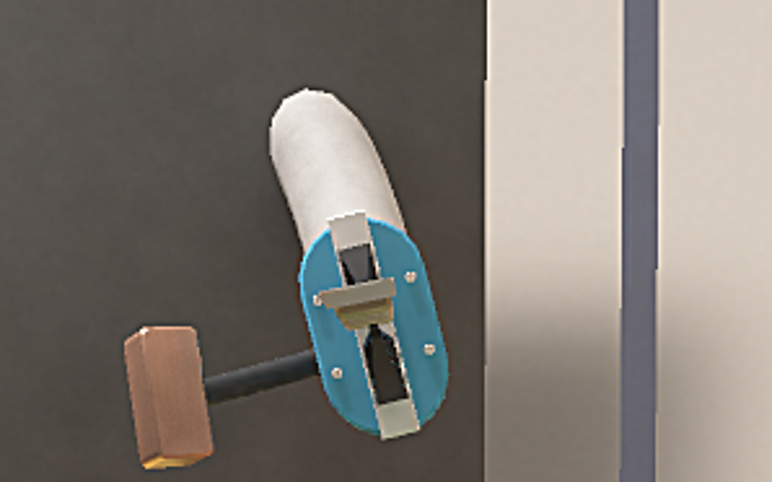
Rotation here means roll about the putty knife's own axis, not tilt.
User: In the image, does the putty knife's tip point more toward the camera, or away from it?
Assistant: toward
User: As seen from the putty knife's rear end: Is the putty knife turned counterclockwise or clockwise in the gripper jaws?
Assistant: counterclockwise
